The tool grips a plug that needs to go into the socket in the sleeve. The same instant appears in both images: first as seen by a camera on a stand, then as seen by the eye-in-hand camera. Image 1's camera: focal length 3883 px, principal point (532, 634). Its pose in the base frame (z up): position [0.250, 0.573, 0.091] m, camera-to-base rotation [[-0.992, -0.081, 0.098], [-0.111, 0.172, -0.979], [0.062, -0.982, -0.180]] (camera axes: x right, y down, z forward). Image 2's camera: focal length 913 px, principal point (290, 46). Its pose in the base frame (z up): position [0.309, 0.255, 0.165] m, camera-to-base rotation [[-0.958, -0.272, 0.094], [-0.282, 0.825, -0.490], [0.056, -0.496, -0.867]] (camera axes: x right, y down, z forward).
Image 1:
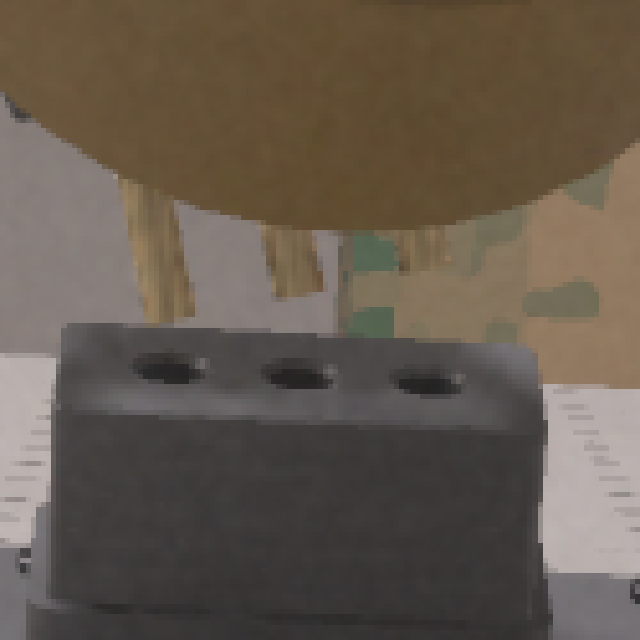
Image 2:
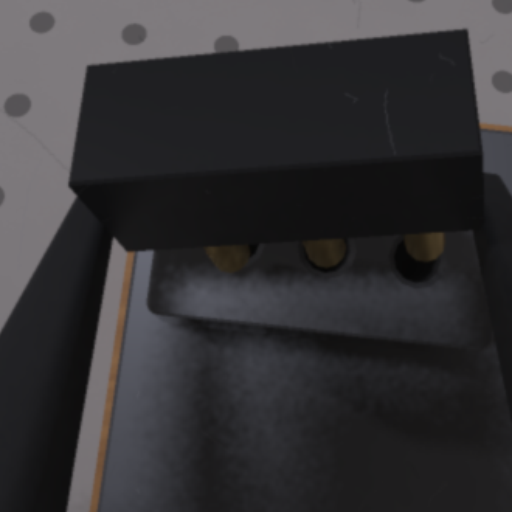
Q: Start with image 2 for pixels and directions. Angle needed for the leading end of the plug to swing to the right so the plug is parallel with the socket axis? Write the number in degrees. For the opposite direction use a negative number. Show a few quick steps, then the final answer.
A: Leading end at (326, 248)
30 mm back along its center line: (280, 133)
If it were straight, that would be at (348, 239)
The difference has a component of 66.2 px to the left
At about 10.69 px/mm, that's 66.2 / 10.69 = 6.2 mm
Its back end leans asin(6.2 / 30) = 12° that way, so its leading end points to the right
So: -12
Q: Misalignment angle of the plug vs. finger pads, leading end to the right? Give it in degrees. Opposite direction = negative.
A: 10
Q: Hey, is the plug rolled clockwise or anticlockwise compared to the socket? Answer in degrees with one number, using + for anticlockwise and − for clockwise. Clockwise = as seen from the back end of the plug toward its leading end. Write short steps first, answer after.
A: Across its leading end, its midline runs from (214, 255) to (443, 241)
Matched to the socket, that would run from (216, 242) to (443, 255)
So it's rolled about 7° anticlockwise
So: 7
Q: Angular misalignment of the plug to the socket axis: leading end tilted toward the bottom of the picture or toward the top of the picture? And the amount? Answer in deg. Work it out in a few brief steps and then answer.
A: Leading end at (326, 248)
30 mm back along its center line: (280, 133)
If it were straight, that would be at (348, 239)
The difference has a component of 108.4 px toward the top of the picture
At about 10.77 px/mm, that's 108.4 / 10.77 = 10.1 mm
Its back end leans asin(10.1 / 30) = 20° that way, so its leading end points toward the bottom of the picture
So: 20 degrees down
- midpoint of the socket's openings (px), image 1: (301, 374)
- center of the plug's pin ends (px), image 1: (299, 295)
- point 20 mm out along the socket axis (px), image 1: (313, 171)
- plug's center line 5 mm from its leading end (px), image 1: (289, 241)
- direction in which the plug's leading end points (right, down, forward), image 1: [0.18, 0.97, 0.15]
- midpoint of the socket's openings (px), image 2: (327, 248)
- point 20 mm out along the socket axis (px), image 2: (339, 243)
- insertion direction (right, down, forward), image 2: [-0.03, 0.24, 0.97]
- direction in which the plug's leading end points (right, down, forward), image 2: [0.18, 0.55, 0.82]
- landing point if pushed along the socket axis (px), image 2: (322, 250)
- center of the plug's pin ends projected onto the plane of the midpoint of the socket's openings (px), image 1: (294, 375)
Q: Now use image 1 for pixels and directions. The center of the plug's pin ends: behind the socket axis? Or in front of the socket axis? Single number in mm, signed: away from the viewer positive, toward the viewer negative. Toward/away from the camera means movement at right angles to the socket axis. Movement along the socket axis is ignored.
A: -0.3
